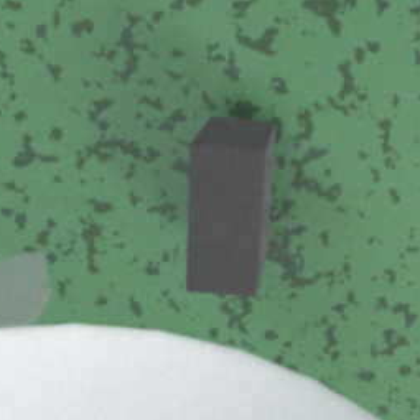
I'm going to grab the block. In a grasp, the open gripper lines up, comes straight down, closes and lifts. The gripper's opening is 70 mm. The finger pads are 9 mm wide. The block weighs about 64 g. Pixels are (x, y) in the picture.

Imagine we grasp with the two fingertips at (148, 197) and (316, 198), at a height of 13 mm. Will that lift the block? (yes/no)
yes
